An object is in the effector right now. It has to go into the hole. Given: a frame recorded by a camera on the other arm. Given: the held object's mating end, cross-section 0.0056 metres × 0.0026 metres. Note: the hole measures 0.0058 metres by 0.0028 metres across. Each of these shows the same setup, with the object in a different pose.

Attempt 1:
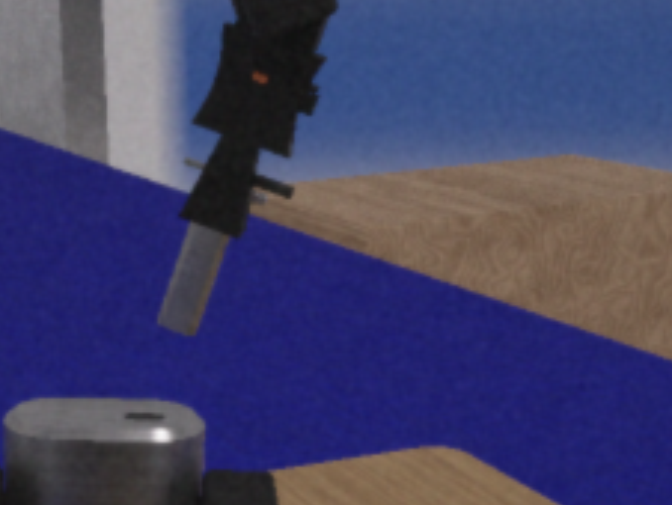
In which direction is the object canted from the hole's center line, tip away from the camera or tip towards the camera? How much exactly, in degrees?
away, 5°

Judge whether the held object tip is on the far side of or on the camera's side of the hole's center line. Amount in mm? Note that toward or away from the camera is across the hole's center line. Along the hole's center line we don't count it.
far side, 2.1 mm

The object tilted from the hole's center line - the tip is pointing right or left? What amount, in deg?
left, 16°
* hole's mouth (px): (144, 416)
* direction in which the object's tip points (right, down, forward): [-0.29, 0.86, 0.42]
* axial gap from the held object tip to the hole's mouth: 11.9 mm

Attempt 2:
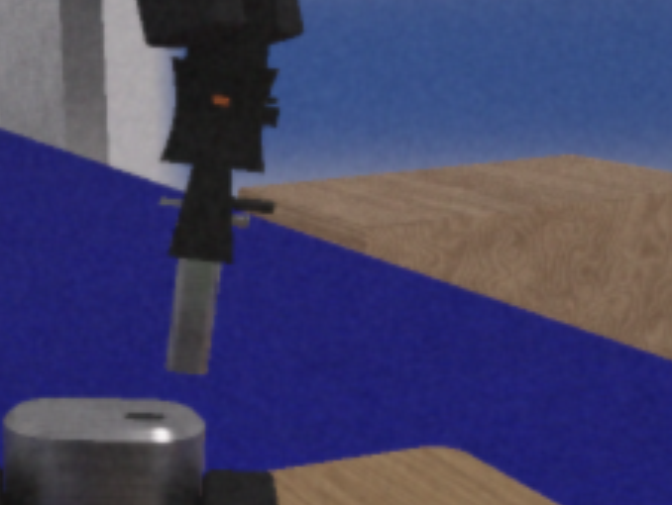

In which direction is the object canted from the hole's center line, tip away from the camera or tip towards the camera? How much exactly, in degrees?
towards, 3°

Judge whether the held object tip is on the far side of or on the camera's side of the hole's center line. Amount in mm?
camera's side, 3.9 mm

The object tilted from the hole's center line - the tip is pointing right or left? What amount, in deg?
left, 5°
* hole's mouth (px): (144, 416)
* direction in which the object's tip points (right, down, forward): [-0.11, 0.94, 0.31]
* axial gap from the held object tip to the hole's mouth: 7.8 mm

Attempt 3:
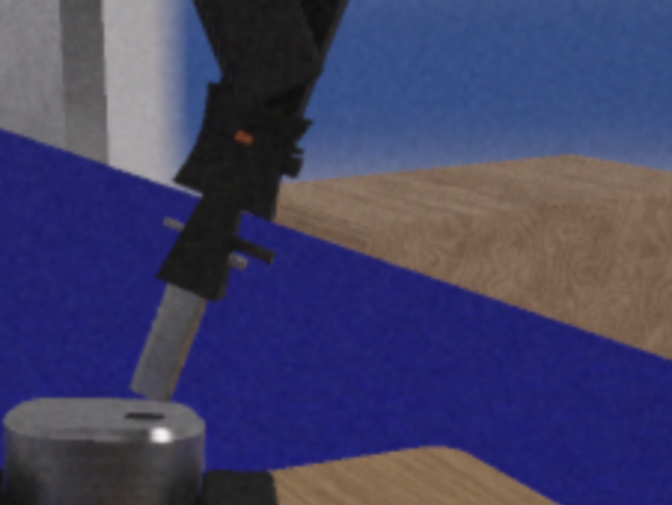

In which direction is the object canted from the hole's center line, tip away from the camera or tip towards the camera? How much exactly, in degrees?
0°

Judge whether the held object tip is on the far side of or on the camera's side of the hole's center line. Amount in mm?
camera's side, 8.1 mm

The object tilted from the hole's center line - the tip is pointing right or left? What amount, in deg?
left, 18°
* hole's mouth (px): (144, 416)
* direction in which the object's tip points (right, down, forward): [-0.33, 0.88, 0.35]
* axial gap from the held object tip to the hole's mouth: 5.6 mm

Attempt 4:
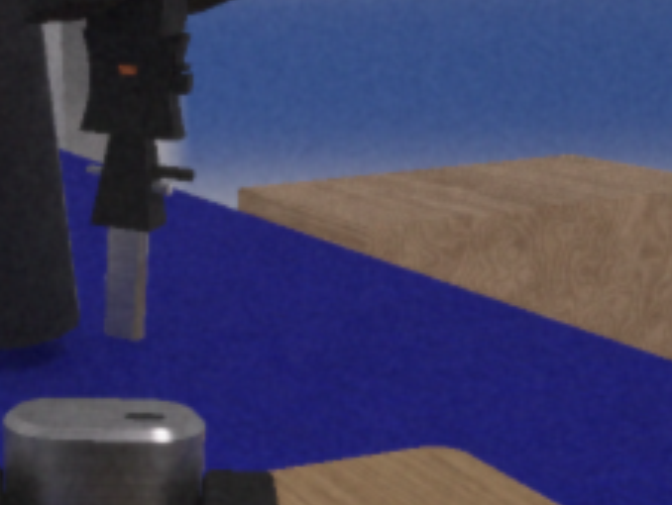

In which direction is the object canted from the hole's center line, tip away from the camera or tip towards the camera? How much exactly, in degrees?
away, 3°

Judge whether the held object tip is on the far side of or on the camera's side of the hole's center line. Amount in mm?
far side, 0.9 mm

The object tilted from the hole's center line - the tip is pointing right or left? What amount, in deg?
left, 1°
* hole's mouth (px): (144, 416)
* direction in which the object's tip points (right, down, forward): [-0.03, 0.92, 0.40]
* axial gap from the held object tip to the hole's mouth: 11.1 mm

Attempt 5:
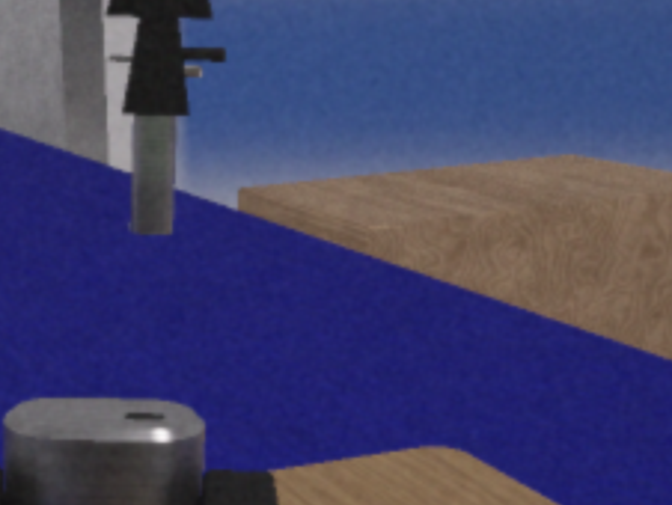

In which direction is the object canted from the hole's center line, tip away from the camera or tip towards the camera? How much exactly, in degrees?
0°

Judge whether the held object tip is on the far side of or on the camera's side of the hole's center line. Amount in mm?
0.0 mm

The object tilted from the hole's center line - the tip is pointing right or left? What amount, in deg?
0°
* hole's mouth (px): (144, 416)
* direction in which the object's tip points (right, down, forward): [-0.02, 0.94, 0.35]
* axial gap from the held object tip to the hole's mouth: 25.1 mm

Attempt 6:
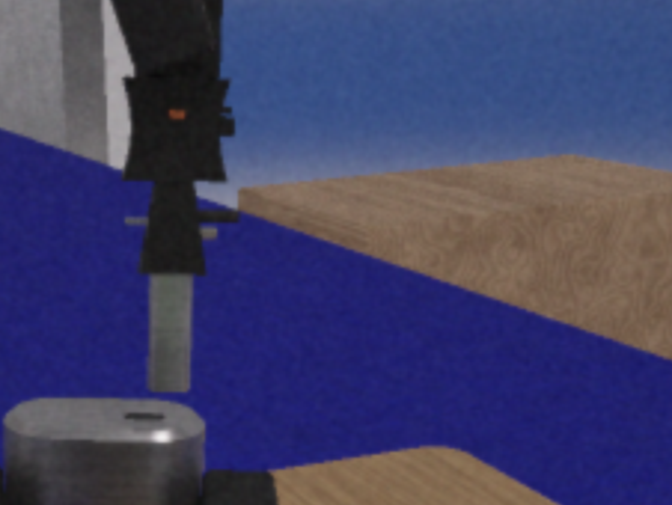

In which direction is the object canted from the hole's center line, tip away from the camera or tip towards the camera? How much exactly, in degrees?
towards, 8°

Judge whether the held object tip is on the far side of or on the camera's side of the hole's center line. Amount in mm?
camera's side, 6.7 mm

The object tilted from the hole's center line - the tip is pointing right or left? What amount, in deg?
right, 1°
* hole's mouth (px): (144, 416)
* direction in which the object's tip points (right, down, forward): [-0.02, 0.97, 0.22]
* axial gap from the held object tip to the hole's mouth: 5.9 mm
